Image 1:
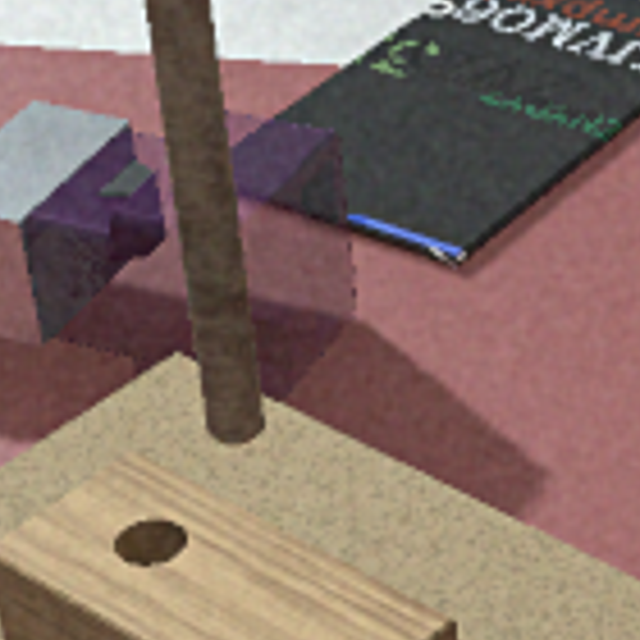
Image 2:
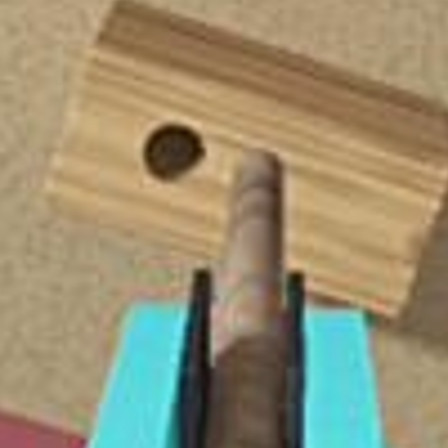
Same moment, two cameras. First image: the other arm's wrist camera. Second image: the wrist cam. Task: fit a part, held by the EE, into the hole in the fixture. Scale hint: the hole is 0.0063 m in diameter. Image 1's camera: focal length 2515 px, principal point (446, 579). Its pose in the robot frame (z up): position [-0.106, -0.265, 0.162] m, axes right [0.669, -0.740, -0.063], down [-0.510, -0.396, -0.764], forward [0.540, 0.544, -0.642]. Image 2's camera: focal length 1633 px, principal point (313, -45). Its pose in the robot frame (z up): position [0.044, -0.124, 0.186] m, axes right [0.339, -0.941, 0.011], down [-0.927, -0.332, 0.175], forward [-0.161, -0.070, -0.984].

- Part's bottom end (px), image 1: (237, 433)
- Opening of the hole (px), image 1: (150, 542)
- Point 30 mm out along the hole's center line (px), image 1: (97, 242)
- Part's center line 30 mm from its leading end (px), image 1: (192, 107)
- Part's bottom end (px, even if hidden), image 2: (259, 170)
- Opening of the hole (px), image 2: (174, 153)
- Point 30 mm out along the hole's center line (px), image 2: (147, 261)
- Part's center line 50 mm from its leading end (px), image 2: (245, 410)
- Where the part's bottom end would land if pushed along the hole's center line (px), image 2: (261, 133)
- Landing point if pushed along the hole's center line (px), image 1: (253, 547)

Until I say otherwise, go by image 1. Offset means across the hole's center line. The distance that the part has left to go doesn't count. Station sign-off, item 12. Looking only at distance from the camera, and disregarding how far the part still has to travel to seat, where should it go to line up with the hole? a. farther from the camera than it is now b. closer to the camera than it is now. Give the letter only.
a

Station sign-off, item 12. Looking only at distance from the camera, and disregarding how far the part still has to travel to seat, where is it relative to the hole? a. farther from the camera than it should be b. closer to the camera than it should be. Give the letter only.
b

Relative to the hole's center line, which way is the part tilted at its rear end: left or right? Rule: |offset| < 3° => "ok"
ok

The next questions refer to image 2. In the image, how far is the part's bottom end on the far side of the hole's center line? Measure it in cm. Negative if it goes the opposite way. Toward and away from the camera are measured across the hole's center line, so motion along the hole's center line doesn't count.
-0.35
